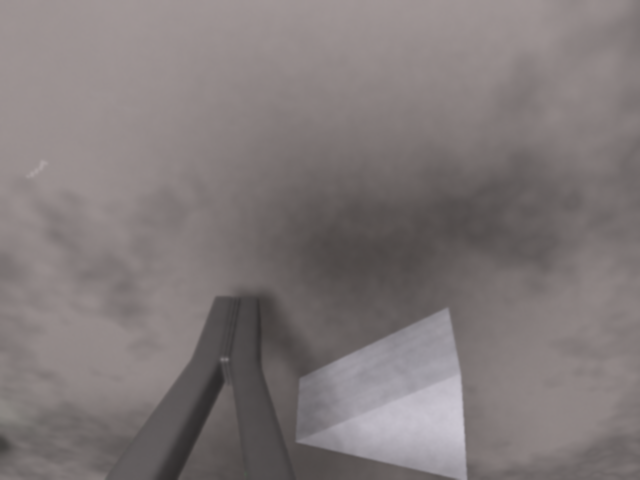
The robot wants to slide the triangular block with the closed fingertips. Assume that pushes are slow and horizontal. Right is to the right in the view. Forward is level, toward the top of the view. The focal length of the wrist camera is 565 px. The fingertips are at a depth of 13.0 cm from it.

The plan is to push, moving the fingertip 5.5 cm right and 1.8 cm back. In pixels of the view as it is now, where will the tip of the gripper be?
(466, 363)

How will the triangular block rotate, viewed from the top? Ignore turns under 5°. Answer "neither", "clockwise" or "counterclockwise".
clockwise
